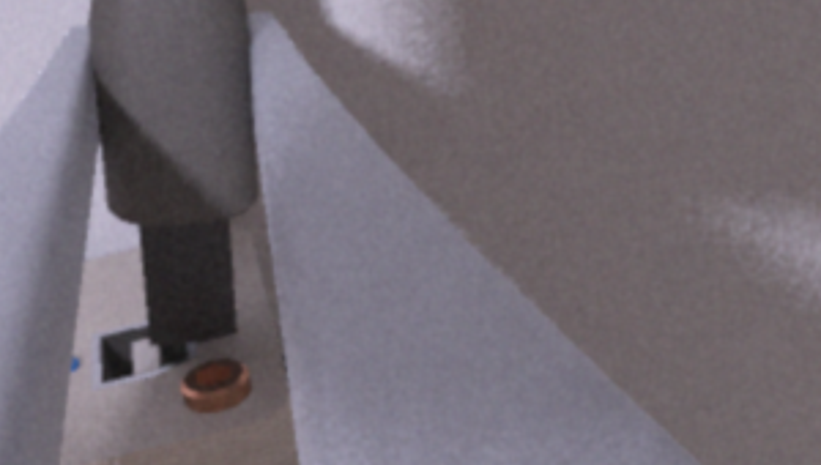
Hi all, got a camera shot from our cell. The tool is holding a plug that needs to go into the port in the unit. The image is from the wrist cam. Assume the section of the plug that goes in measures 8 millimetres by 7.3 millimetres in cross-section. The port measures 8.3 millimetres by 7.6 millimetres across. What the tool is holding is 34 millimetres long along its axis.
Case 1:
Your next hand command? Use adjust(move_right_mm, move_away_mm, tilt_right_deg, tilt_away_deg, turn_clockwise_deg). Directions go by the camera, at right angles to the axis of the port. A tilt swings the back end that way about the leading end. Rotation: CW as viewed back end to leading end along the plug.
adjust(-4.7, 1.6, -9, 1, -3)
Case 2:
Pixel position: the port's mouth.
(143, 349)
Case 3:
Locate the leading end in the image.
(193, 321)
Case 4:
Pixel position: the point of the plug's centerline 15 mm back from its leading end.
(180, 157)
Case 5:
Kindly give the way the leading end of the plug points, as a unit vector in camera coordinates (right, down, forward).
[0.07, 0.94, 0.34]
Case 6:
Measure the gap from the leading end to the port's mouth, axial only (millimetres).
2.1 mm
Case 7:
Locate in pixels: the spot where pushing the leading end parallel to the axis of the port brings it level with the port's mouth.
(199, 343)
